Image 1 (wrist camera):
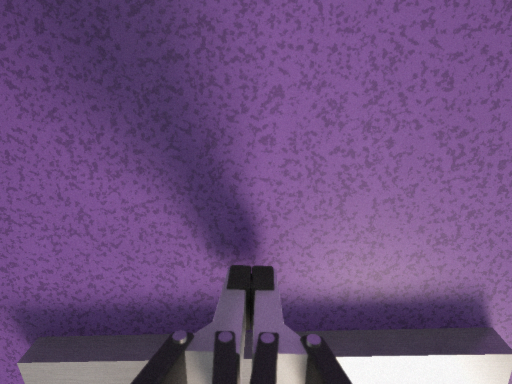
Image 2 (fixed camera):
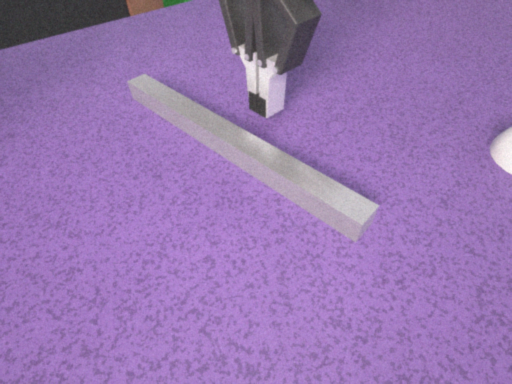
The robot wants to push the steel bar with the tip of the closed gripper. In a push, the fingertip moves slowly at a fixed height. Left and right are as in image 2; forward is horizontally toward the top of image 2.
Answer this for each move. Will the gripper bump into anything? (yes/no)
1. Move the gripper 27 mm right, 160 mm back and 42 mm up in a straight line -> no
